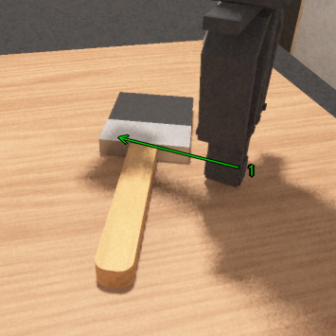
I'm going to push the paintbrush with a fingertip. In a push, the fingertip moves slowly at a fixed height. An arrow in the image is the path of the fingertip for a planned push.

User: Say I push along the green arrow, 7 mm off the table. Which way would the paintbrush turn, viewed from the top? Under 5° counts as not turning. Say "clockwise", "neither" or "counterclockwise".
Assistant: counterclockwise
